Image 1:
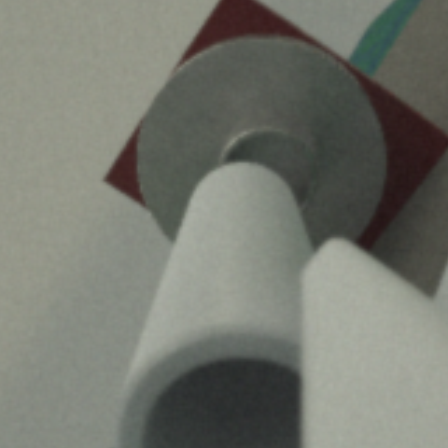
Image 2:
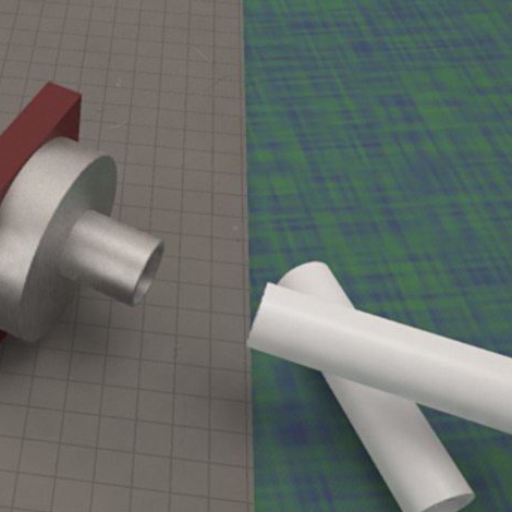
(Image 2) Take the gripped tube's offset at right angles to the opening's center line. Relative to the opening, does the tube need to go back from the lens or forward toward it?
Back from the lens, 3.5 mm.

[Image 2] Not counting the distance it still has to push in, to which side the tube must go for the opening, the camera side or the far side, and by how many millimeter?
To the far side, 3.5 mm.

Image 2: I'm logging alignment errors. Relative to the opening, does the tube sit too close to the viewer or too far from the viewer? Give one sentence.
It sits too close to the viewer.

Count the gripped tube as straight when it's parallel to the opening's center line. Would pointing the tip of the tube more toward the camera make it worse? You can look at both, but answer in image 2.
Yes

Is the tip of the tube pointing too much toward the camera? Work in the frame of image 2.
Yes

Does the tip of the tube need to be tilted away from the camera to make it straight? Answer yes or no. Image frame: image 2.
yes

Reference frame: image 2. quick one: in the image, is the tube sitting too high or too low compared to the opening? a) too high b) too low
a

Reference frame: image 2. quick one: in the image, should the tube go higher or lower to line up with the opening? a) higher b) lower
b

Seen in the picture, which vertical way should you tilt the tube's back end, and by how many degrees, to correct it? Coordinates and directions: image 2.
Down, 6°

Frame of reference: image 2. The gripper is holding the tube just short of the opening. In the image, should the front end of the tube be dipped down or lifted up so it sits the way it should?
up

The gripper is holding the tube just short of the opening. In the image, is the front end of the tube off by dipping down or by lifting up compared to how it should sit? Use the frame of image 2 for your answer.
down
